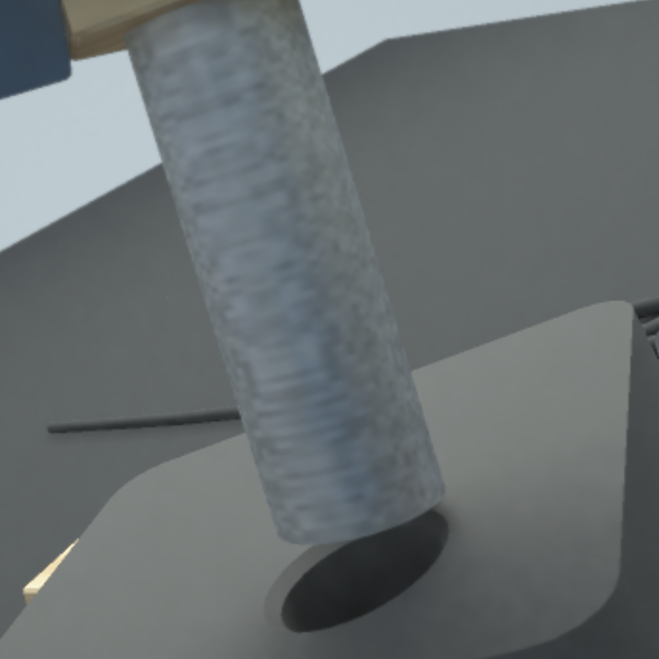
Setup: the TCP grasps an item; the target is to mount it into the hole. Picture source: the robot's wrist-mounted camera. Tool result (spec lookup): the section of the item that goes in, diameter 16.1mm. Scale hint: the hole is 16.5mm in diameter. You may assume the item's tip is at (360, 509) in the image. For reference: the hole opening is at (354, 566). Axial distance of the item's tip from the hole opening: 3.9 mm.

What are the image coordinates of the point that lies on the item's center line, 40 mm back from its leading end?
(234, 94)

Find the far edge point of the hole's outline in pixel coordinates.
(338, 535)

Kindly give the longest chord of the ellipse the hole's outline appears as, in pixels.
179 px

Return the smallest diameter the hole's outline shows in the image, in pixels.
76 px

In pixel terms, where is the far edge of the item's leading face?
(346, 488)

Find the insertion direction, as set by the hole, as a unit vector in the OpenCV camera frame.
[0.48, 0.86, 0.15]

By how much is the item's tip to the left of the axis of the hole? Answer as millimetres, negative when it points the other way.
-3.1

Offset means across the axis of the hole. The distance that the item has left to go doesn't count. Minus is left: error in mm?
3.1 mm

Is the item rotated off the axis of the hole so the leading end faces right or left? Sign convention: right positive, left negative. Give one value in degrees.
-12

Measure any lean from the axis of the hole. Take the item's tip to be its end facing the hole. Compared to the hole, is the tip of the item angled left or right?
Left.

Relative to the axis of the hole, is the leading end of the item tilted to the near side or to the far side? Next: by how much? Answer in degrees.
near side, 5 deg

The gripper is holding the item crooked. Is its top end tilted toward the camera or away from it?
away

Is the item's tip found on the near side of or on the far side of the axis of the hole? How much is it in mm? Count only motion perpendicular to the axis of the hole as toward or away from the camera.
far side, 1.9 mm

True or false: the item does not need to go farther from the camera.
True
